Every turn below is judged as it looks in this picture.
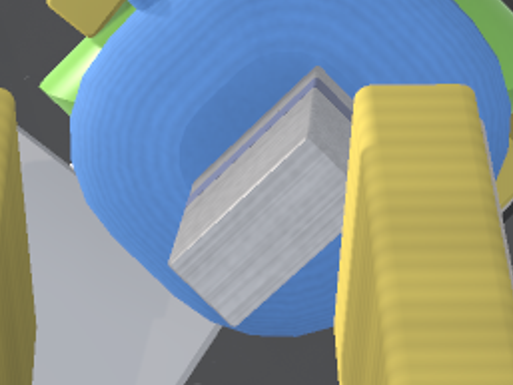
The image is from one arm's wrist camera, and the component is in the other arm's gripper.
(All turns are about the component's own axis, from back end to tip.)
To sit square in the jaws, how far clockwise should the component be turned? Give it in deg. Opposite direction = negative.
-6

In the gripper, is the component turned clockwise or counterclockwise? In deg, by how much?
6° clockwise
